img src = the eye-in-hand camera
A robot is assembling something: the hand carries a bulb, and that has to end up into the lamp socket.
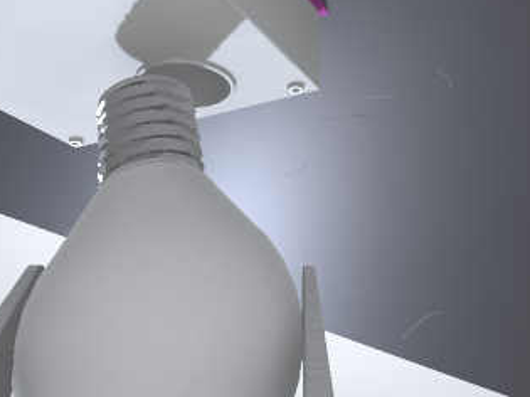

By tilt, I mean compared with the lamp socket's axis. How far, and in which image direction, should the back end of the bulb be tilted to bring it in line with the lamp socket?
11.7° to the left
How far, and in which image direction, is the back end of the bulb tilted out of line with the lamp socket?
11.7° to the right
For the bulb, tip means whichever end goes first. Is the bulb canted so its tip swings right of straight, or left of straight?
Left
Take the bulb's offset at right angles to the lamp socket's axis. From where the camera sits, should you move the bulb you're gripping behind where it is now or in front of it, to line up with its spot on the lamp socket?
Behind
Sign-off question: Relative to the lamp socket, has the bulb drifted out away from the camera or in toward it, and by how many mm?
In toward the camera, 6.7 mm
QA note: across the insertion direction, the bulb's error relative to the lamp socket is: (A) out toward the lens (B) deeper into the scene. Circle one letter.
A
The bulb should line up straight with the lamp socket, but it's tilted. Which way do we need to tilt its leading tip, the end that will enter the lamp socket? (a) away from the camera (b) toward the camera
b
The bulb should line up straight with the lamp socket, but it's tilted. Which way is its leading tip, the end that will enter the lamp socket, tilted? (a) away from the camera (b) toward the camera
a
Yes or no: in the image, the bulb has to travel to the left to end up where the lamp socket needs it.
No
